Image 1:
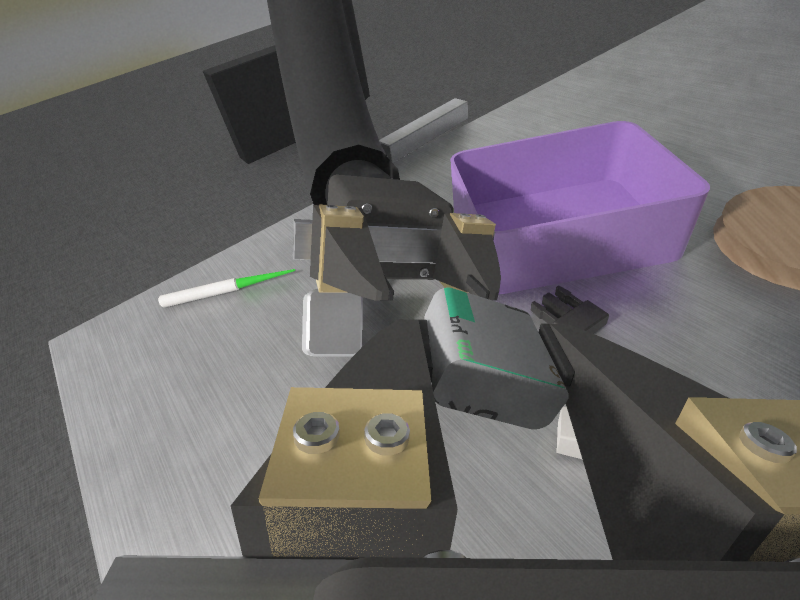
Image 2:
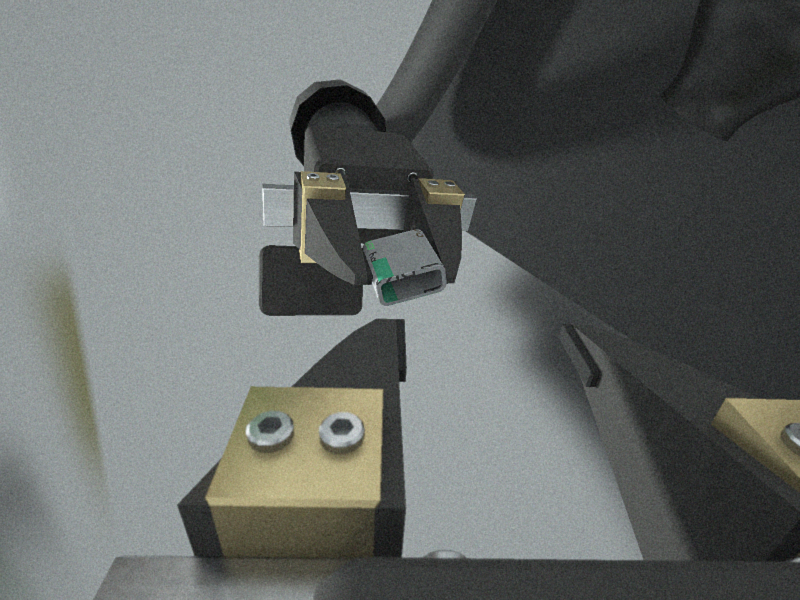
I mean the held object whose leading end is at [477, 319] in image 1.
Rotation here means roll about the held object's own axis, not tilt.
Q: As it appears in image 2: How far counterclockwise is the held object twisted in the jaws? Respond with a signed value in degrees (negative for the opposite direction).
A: 17

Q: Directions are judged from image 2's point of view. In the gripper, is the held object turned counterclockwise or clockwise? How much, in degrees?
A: Counterclockwise, 17 degrees

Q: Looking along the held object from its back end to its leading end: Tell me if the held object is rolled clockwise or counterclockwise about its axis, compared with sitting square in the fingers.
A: Clockwise
